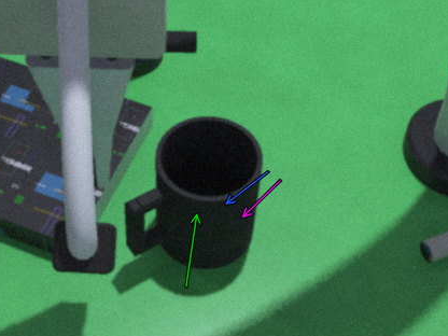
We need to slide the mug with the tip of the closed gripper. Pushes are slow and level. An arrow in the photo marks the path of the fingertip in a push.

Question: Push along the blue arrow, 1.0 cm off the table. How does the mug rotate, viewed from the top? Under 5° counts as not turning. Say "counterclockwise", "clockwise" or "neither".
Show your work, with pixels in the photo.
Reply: The push goes from (268, 171) to (226, 203).
In the photo, it goes mostly left.
The center of mass is at (199, 202). Projected to the push's height, it's at (197, 223).
The push's line passes through the center of mass.
Pushing left, through the center of mass, slides it with almost no turn.
Answer: neither
